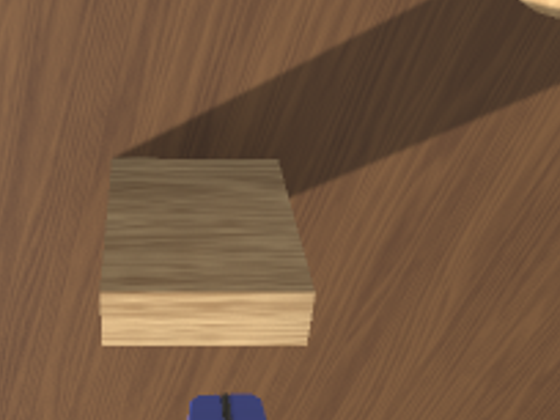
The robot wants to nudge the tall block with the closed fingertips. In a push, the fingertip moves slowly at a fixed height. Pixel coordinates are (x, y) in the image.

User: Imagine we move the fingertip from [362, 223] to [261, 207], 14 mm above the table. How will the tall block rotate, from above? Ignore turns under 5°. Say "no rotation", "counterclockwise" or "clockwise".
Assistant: no rotation
